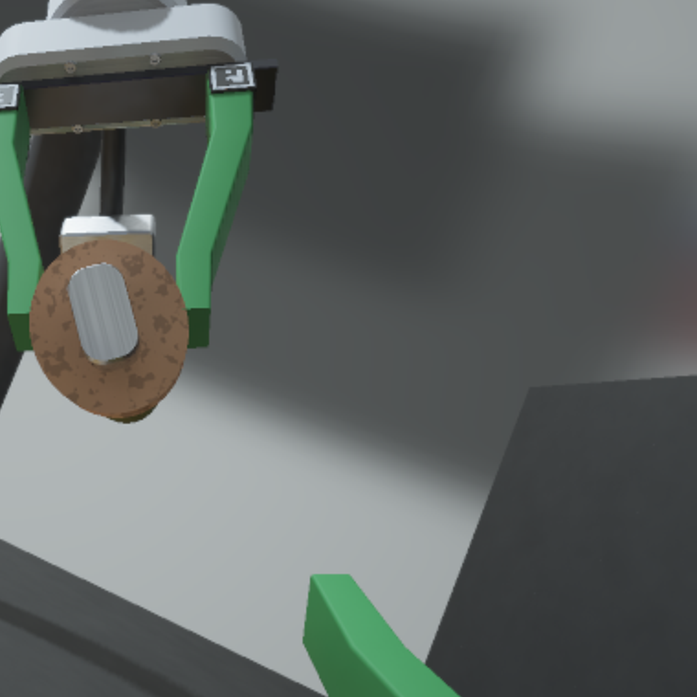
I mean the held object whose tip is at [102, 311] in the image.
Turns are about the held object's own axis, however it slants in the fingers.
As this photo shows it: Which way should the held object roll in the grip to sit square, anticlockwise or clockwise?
clockwise
